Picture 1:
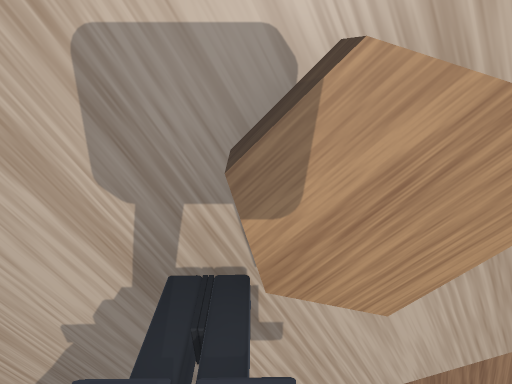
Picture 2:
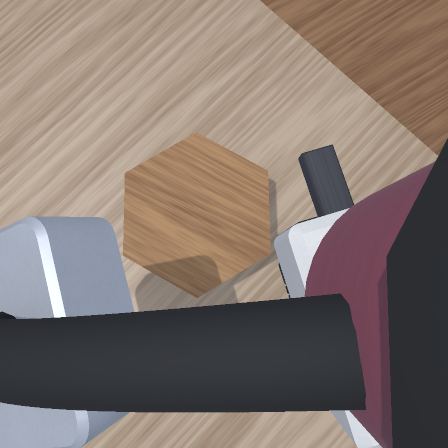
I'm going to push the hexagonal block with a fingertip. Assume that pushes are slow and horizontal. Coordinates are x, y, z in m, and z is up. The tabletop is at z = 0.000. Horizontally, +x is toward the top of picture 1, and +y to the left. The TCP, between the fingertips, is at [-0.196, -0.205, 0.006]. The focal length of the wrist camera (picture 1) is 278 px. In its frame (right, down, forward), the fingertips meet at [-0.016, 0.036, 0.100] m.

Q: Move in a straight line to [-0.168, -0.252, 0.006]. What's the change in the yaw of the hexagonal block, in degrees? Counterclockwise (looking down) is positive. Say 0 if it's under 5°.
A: 21

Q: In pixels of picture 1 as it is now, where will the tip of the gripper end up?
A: [351, 225]

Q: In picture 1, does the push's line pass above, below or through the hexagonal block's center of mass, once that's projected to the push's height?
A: Below it
